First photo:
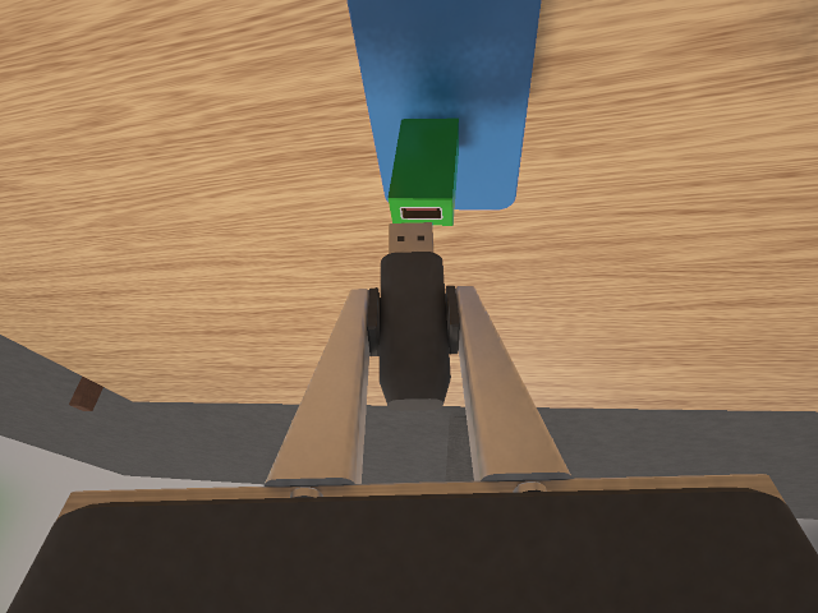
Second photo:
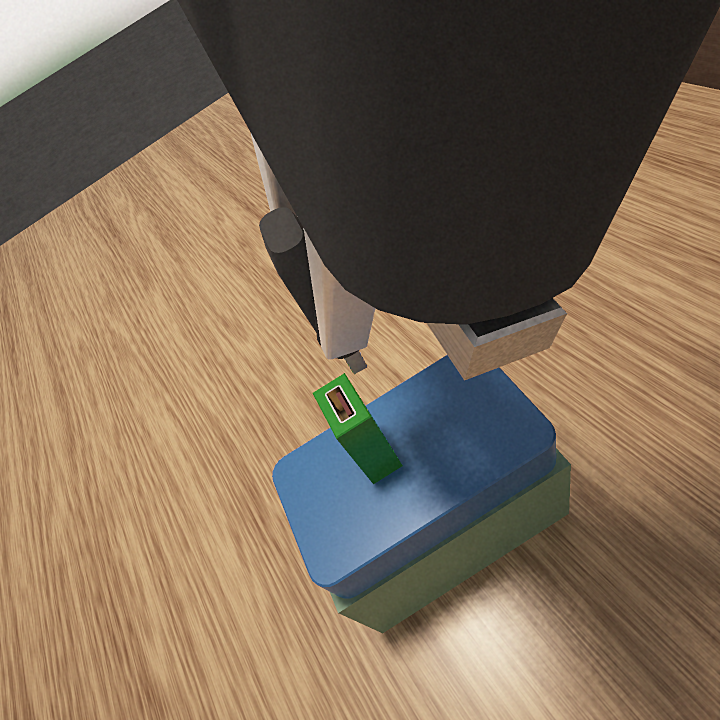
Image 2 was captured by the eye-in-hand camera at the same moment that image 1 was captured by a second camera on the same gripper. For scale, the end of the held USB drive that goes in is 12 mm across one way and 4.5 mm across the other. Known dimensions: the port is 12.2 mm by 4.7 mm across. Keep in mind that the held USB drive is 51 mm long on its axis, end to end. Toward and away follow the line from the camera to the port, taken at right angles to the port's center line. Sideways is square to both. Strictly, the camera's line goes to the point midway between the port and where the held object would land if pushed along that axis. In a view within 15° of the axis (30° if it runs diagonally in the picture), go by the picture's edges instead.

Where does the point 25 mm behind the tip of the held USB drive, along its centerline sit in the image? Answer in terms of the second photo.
[324, 305]
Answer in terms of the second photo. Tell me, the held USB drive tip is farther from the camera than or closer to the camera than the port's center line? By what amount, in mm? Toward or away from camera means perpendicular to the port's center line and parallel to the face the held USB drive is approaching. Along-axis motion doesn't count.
0.5 mm farther
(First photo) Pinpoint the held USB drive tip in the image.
[410, 227]
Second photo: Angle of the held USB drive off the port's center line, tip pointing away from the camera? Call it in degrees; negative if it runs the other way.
7
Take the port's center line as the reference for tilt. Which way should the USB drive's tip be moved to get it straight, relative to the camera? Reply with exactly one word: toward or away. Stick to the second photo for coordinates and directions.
toward
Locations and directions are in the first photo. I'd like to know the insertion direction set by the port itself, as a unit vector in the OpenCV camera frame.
[0.10, -0.85, 0.51]
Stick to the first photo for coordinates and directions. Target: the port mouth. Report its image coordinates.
[421, 213]
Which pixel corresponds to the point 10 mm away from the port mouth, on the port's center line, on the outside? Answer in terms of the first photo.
[418, 238]
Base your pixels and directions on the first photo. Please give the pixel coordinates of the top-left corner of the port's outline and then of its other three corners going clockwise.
[401, 207], [440, 208], [441, 218], [402, 218]
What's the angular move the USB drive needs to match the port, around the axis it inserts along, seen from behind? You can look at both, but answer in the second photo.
4 degrees counterclockwise
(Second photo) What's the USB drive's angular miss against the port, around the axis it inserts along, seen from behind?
4 degrees clockwise
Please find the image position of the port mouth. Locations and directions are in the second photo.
[340, 403]
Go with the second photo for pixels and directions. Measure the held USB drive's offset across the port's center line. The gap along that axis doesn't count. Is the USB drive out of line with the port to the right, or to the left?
right
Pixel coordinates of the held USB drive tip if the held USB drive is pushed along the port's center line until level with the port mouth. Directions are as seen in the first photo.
[415, 187]
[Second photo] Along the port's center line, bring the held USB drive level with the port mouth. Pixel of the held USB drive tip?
[369, 383]
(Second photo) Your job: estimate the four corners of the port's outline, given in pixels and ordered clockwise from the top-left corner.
[326, 394], [338, 386], [355, 413], [341, 422]
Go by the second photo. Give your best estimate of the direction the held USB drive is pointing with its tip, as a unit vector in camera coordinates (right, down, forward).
[0.26, 0.47, 0.84]
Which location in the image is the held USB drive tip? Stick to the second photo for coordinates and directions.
[352, 355]
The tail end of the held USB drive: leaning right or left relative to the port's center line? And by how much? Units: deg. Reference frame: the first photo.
7 degrees right
